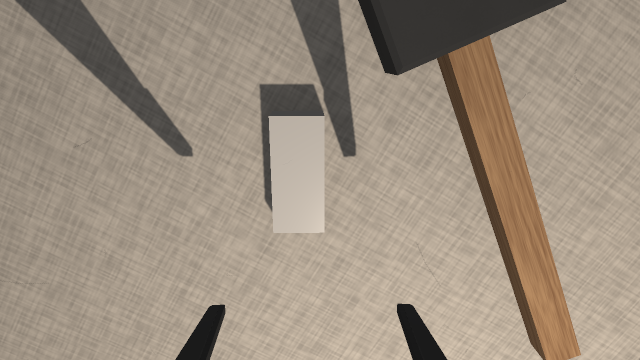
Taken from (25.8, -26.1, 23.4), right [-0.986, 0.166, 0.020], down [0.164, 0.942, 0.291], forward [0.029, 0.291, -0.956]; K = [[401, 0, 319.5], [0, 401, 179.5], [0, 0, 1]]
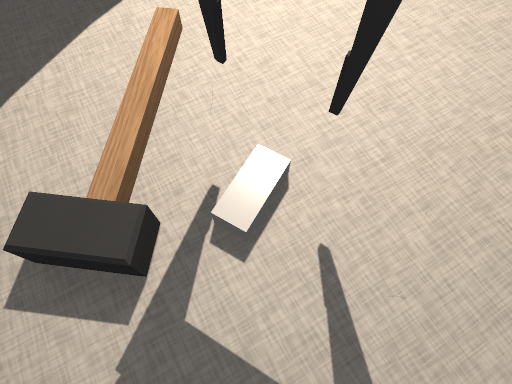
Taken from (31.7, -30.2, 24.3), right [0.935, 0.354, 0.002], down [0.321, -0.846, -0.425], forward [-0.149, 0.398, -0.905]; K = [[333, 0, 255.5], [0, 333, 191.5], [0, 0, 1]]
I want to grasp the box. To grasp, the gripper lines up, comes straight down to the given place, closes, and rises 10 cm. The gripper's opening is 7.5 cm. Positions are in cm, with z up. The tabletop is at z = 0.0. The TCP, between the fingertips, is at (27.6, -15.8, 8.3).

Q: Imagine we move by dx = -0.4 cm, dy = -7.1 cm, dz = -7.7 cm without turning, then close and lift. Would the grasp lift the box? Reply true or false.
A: true

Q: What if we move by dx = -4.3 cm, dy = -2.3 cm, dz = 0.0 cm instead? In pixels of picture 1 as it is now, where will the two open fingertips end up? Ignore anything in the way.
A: (314, 245) and (492, 245)

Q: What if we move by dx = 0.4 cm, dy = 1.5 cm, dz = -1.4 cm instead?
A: (231, 318) and (386, 317)

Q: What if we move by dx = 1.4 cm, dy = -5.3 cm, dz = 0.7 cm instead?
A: (152, 207) and (348, 207)

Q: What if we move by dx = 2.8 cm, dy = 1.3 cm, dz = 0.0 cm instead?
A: (171, 342) and (338, 340)

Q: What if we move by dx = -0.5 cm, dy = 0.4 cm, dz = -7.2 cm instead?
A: (259, 242) and (381, 242)
